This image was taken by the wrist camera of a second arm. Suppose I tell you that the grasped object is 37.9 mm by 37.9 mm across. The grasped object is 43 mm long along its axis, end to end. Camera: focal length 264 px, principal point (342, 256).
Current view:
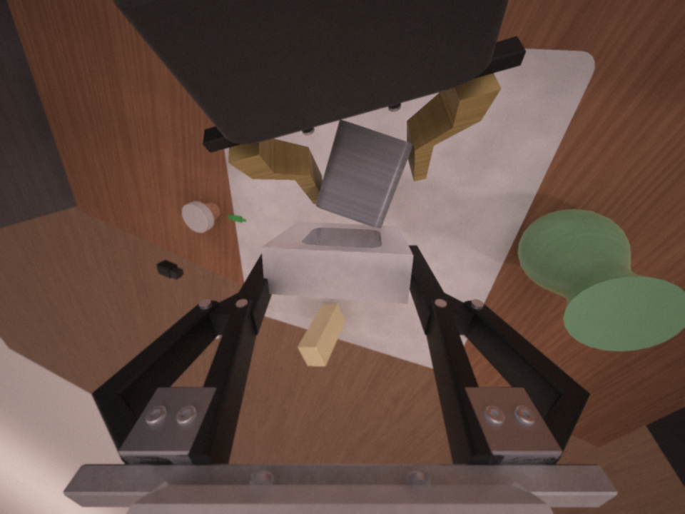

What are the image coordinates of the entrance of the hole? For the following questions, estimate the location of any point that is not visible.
(344, 236)
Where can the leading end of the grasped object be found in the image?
(351, 212)
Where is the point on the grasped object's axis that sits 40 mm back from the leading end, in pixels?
(374, 141)
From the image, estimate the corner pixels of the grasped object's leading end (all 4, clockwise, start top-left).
(313, 206), (326, 198), (381, 217), (381, 230)
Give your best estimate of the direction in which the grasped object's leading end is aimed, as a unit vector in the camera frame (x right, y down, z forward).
[-0.30, 0.89, 0.35]
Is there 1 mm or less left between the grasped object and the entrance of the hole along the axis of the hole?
No
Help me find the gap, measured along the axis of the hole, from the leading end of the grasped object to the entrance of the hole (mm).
11.0 mm
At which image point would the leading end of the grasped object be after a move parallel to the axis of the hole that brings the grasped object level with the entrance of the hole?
(350, 230)
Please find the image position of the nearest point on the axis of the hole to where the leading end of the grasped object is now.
(344, 216)
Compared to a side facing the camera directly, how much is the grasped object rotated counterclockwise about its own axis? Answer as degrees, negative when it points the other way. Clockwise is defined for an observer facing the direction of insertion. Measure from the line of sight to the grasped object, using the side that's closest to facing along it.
-3
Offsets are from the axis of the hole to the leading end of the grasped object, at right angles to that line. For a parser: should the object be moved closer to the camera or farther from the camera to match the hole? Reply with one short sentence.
It should be moved closer to the camera.
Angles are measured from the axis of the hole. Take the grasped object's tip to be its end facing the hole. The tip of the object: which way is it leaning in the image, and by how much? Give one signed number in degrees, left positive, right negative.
16°
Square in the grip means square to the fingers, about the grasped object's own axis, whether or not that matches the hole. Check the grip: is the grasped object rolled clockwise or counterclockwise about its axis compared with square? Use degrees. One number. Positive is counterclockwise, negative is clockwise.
-2
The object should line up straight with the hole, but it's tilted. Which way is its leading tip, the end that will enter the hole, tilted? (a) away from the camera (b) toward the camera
a
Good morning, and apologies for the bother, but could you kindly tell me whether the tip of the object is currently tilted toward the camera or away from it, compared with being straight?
Away
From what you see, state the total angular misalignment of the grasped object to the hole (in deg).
16 deg
